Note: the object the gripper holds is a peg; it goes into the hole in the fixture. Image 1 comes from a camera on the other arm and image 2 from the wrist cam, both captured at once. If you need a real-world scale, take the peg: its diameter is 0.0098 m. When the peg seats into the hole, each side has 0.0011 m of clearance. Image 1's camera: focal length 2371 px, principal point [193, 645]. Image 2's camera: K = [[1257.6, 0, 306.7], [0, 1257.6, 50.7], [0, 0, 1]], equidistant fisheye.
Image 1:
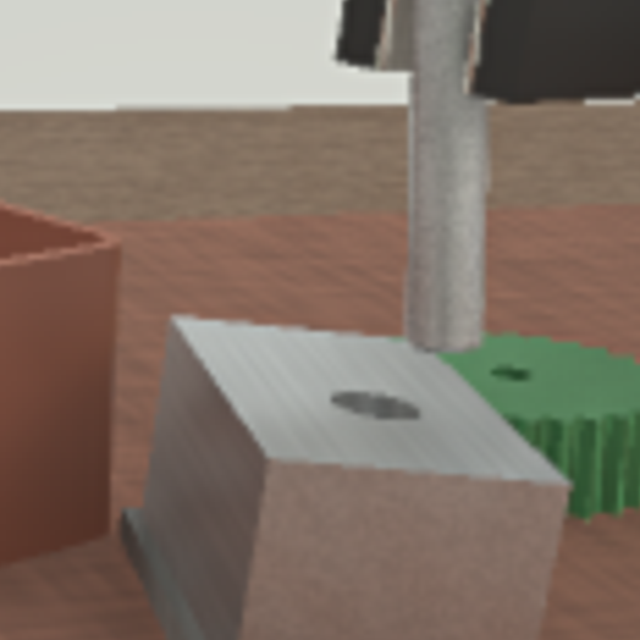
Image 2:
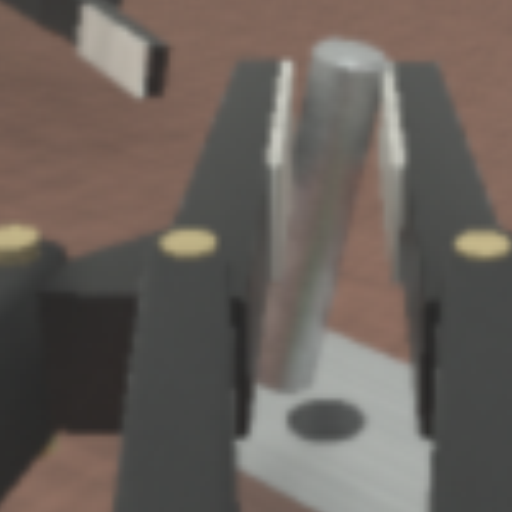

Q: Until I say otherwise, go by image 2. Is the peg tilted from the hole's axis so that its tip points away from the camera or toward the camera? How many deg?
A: Away, 1 degree
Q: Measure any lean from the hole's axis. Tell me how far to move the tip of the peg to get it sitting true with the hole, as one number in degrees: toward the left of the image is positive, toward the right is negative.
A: -11°
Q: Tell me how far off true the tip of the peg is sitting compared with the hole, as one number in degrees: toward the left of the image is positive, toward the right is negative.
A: 11°
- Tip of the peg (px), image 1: [444, 348]
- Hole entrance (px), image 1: [376, 405]
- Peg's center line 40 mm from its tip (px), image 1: [450, 21]
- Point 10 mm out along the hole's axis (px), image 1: [390, 330]
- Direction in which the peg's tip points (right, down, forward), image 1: [0.01, 0.97, 0.24]
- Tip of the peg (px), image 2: [278, 378]
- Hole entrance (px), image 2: [326, 420]
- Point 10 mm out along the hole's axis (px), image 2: [326, 362]
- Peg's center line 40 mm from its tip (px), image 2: [337, 119]
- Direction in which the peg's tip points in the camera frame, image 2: [-0.20, 0.93, 0.30]
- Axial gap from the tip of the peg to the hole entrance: 9.1 mm
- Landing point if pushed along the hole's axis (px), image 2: [279, 430]
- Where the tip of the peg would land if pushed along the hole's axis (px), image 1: [431, 417]
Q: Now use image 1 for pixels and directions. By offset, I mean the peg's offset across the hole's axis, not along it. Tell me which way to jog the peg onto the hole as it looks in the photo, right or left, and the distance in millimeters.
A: Left, 7.2 millimeters
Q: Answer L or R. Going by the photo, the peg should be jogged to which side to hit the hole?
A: L
